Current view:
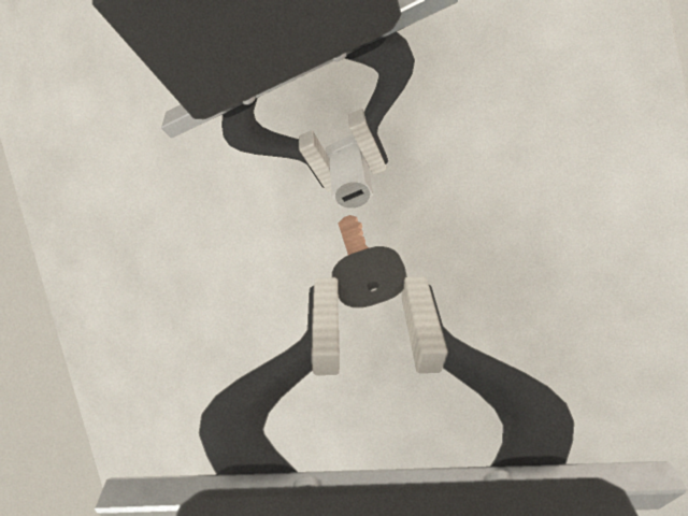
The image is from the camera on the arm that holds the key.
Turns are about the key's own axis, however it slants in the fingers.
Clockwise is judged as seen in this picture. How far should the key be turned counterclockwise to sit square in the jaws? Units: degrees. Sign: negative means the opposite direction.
-16

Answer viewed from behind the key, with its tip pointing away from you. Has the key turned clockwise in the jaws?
no

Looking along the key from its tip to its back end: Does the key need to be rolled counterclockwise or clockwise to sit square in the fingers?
counterclockwise

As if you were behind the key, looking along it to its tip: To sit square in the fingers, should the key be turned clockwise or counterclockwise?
clockwise
